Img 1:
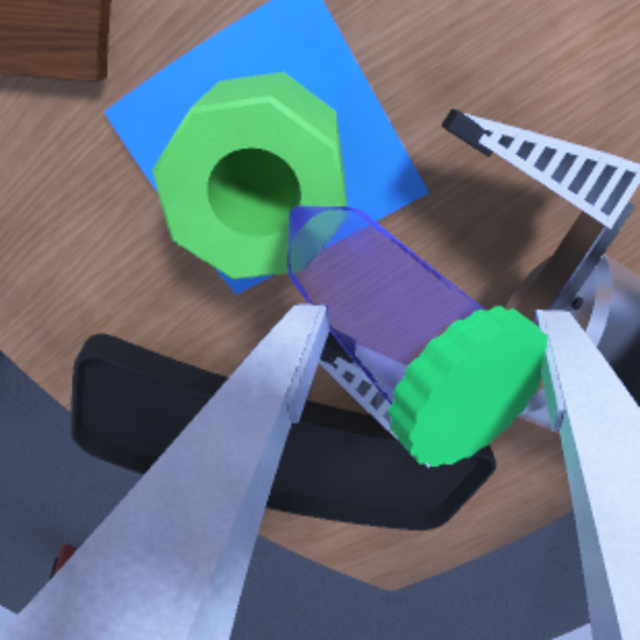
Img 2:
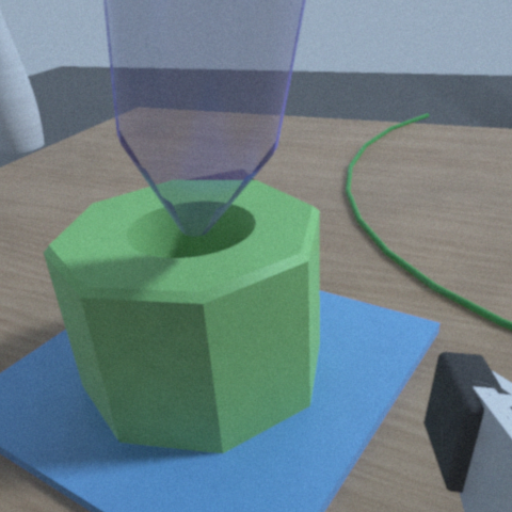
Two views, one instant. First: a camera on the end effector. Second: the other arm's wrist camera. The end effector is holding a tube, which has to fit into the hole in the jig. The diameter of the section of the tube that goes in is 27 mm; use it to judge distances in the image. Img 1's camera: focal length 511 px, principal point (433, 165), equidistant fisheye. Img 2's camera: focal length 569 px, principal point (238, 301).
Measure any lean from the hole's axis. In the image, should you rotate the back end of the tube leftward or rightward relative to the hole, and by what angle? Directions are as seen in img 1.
Leftward, 25°
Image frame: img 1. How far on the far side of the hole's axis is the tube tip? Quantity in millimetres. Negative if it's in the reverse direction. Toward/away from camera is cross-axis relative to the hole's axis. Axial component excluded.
0
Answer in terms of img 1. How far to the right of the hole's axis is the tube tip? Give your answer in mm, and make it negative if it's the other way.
15
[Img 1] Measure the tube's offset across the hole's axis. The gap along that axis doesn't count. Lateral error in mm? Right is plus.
15 mm
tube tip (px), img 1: (298, 215)
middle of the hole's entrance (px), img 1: (253, 193)
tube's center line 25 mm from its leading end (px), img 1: (335, 255)
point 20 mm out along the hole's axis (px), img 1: (244, 223)
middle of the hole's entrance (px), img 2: (190, 226)
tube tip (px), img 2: (194, 223)
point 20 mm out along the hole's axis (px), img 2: (179, 141)
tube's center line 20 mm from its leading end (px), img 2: (198, 146)
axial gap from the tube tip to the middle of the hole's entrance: 8 mm
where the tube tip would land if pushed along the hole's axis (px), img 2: (198, 256)
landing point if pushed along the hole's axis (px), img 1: (300, 205)
